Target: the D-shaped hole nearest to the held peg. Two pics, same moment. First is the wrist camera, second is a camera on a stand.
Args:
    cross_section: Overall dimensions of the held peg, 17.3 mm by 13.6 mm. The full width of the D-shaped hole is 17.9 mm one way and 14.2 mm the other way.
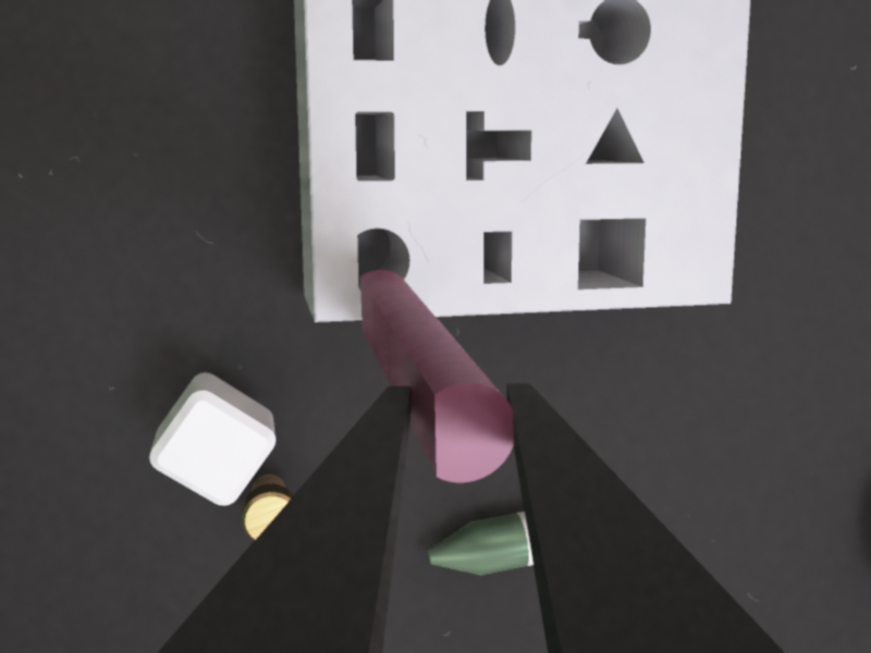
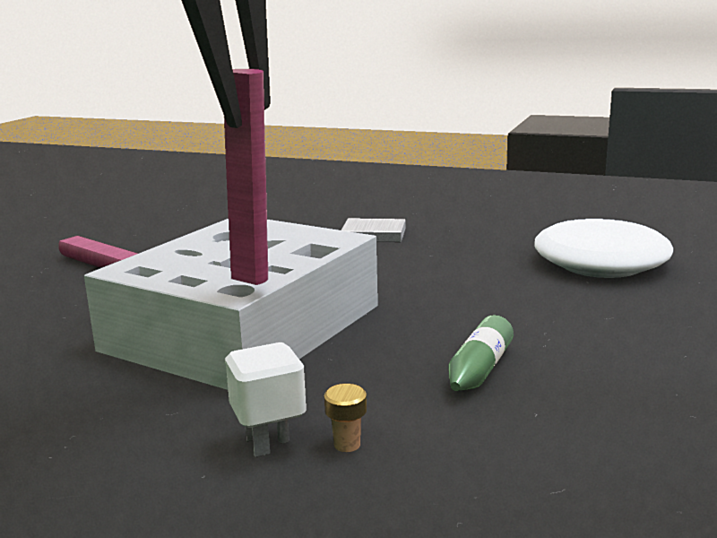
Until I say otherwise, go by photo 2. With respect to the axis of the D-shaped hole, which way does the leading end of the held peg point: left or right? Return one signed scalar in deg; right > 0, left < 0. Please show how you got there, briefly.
Leading end at (249, 278)
50 mm back along its center line: (246, 173)
If it were straight, that would be at (241, 172)
The difference has a component of 4.7 px right
At about 2.29 px/mm, that's 4.7 / 2.29 = 2.1 mm
Its back end leans asin(2.1 / 50) = 2° that way, so its leading end points left
Answer: -2
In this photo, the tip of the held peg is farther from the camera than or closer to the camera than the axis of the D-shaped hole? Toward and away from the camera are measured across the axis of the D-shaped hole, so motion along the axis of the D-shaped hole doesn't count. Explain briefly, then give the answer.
Leading end at (249, 278), D-shaped hole at (235, 291)
Gap along the axis ≈ 8.1 mm
Pushed straight in, it lands at (251, 295)
Its miss has a component of 5.2 px closer to the camera
Scale that way ≈ 0.76 px/mm
Offset = 5.2 / 0.76 = 6.8 mm
Answer: Closer
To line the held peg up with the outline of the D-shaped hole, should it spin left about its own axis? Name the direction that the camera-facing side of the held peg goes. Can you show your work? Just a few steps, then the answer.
Across its leading end, its midline runs from (234, 275) to (265, 282)
Matched to the D-shaped hole, that would run from (235, 274) to (264, 282)
So it's rolled about 2° right
Answer: Yes
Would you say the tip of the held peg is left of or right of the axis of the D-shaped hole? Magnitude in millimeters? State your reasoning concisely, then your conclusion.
Leading end at (249, 278), D-shaped hole at (235, 291)
Gap along the axis ≈ 8.1 mm
Pushed straight in, it lands at (251, 295)
Its miss has a component of 15.0 px right
Scale that way ≈ 2.16 px/mm
Offset = 15.0 / 2.16 = 6.9 mm
Answer: 6.9 mm right
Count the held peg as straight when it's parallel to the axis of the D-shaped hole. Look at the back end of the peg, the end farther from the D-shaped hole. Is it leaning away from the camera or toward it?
Toward it
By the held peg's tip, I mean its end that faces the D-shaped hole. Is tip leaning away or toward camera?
away
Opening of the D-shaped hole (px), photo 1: (377, 261)
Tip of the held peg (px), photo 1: (380, 302)
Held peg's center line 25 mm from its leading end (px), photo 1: (395, 326)
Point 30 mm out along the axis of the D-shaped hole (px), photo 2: (230, 230)
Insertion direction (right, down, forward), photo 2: [0.03, 0.94, 0.33]
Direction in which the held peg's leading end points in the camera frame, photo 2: [-0.01, 0.93, 0.36]
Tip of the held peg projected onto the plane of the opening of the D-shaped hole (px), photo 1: (375, 297)
